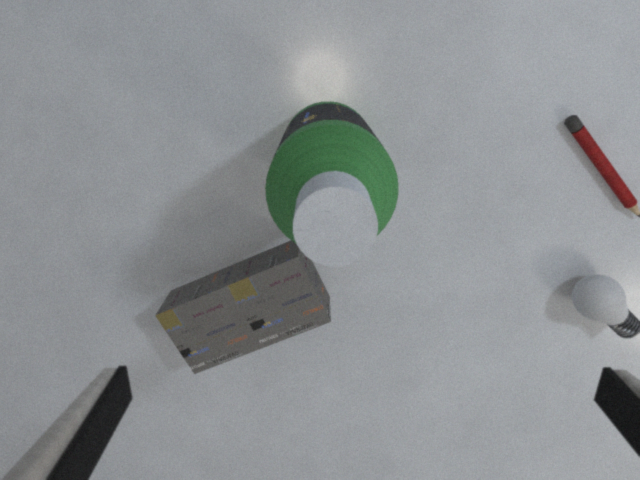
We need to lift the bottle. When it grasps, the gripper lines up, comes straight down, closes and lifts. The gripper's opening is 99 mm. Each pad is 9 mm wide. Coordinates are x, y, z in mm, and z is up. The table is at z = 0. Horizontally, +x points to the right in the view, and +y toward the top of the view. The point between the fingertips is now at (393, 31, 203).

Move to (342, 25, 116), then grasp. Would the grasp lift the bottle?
No.

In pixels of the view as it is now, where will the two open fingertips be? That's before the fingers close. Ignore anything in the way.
(86, 247) and (339, 248)
